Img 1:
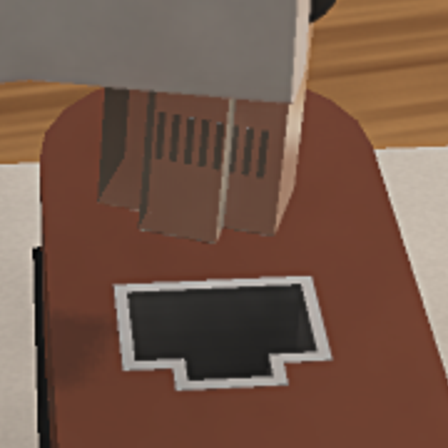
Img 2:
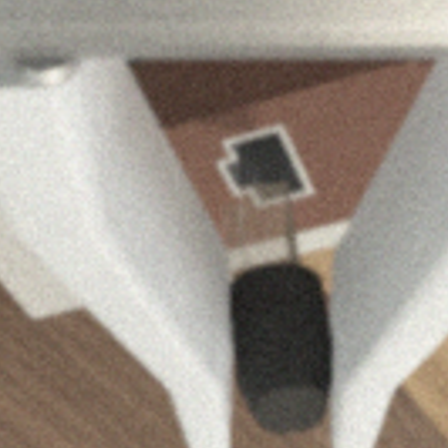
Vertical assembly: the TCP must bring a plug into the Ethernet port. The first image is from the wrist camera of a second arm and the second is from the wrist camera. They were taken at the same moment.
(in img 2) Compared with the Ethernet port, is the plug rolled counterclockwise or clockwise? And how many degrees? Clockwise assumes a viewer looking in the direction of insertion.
Clockwise, 20°
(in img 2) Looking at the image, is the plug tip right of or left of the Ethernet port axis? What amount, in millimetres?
Left, 0.9 mm
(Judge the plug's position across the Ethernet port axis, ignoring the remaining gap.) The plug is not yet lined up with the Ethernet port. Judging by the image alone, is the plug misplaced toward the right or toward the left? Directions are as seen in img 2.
Toward the left
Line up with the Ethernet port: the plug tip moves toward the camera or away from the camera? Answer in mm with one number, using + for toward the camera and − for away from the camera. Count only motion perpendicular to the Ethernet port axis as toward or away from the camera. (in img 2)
-1.7
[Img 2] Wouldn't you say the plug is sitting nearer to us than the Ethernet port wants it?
Yes
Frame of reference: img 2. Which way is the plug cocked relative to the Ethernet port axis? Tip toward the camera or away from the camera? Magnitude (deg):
Toward, 1°
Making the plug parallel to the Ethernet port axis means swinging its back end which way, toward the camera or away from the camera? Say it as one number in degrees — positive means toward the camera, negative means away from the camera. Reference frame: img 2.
1
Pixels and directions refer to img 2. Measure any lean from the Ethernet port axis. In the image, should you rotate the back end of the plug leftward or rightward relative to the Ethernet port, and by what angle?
Leftward, 7°
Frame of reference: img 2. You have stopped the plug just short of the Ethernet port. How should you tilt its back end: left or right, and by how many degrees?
Left, 7°
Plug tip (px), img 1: (196, 197)
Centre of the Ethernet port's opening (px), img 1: (220, 322)
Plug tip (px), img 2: (262, 213)
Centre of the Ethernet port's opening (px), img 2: (269, 167)
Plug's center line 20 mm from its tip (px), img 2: (279, 328)
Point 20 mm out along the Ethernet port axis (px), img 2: (268, 272)
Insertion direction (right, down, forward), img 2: [0.00, -0.81, 0.58]
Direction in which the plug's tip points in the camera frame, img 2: [-0.12, -0.82, 0.56]
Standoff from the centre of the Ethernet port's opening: 10.8 mm
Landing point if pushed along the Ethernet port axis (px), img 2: (263, 158)
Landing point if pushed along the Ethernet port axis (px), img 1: (193, 325)
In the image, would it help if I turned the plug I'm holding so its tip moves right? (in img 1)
Yes
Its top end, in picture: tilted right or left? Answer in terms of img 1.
right
